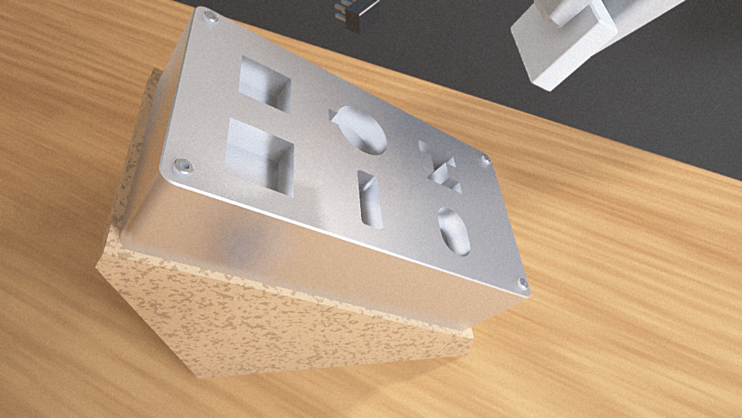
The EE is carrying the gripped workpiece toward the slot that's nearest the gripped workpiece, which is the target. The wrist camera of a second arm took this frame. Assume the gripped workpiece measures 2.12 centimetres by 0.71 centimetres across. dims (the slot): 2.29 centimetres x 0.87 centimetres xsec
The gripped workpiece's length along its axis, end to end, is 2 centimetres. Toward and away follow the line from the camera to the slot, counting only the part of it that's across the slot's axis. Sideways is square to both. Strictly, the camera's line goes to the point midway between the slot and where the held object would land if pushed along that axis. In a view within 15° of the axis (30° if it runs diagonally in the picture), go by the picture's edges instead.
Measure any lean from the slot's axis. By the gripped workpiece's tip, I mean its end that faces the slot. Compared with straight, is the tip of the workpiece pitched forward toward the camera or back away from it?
The tip is pitched back away from the camera.

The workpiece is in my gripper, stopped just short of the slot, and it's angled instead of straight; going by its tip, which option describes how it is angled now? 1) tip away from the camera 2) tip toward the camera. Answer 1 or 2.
1

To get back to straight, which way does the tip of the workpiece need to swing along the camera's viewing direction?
Toward the camera

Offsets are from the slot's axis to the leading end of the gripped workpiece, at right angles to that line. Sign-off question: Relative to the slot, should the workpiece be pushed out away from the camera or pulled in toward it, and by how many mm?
In toward the camera, 4.7 mm

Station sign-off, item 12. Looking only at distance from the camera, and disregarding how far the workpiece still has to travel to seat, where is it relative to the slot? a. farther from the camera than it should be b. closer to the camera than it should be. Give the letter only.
a

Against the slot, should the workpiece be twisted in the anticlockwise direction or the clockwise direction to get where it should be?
clockwise

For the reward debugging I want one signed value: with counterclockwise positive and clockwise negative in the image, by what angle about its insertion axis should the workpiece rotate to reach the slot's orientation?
-3°

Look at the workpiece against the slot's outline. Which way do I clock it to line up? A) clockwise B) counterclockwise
A
